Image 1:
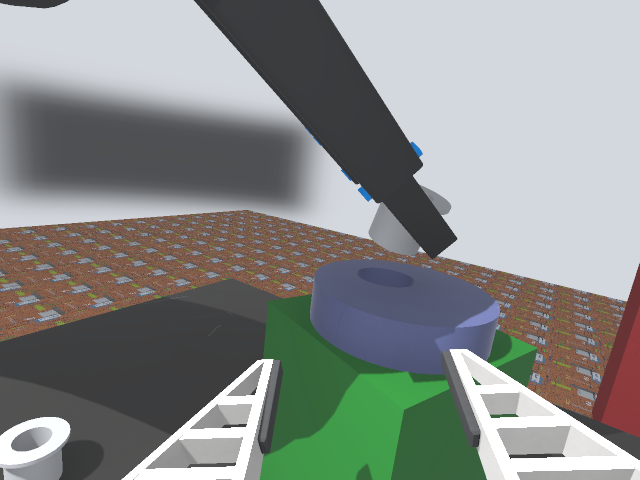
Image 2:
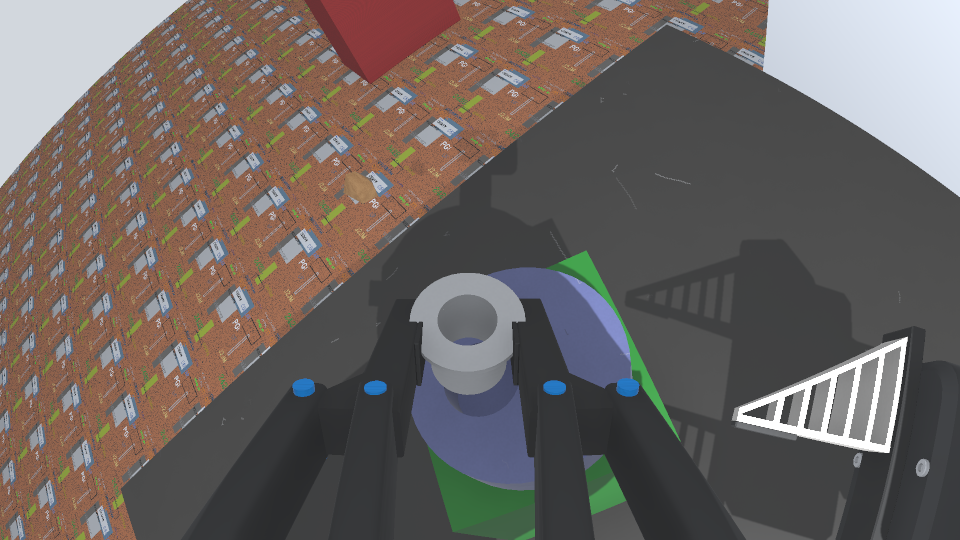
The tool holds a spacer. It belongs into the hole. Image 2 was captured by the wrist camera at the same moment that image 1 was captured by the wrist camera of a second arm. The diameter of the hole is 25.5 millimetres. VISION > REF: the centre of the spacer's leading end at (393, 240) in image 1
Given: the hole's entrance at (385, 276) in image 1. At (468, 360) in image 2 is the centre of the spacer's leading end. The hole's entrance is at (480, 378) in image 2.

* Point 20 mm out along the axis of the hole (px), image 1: (392, 232)
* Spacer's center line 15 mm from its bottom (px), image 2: (467, 334)
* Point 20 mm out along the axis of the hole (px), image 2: (461, 356)
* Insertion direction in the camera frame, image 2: [0.29, 0.48, 0.83]
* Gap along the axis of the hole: 16.7 mm
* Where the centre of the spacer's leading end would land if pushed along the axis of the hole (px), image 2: (484, 378)
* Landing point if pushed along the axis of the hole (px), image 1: (386, 277)

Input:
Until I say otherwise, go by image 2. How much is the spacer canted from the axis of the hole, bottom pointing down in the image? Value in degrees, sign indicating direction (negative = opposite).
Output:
6

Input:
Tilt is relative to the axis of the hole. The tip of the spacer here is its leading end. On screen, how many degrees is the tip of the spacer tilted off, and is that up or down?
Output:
6°, down

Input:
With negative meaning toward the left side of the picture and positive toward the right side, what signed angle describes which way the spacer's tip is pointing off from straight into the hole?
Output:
-17°

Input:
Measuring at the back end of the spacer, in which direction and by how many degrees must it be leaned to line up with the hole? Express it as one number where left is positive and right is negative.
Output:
+17°

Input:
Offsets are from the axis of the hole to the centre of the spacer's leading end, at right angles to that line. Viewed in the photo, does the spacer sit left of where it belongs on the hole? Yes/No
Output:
No

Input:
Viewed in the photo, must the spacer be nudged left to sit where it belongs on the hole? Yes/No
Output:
Yes

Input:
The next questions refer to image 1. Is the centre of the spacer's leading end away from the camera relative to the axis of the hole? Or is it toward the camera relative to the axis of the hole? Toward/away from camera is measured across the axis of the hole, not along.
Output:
Toward
